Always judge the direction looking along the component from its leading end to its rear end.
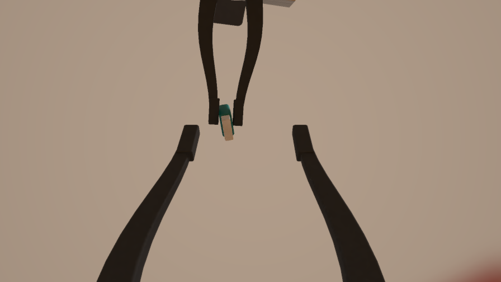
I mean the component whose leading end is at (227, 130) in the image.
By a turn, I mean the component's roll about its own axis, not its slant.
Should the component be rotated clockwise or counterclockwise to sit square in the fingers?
Clockwise
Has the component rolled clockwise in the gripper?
No
